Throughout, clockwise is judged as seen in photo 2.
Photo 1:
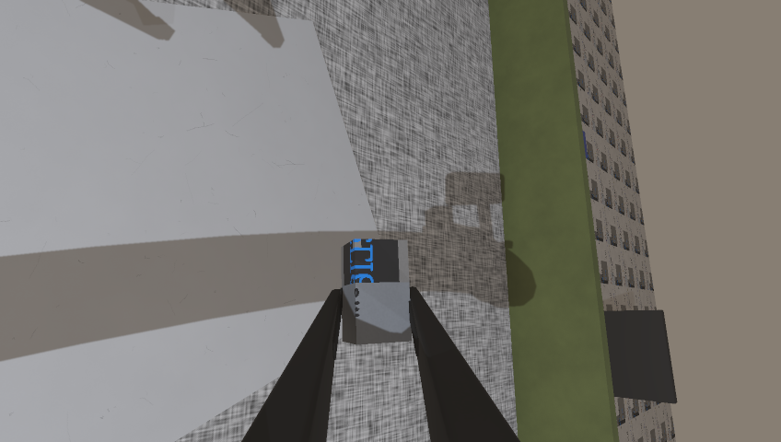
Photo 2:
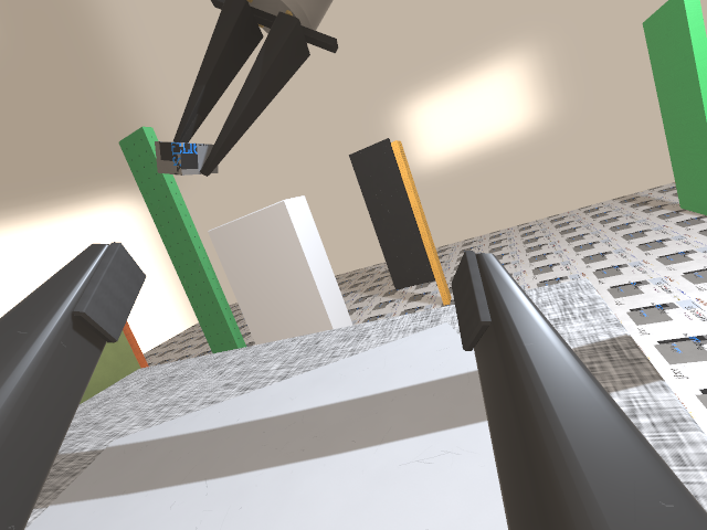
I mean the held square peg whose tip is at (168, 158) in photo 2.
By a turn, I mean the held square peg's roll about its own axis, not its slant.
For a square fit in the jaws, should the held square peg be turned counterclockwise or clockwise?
clockwise
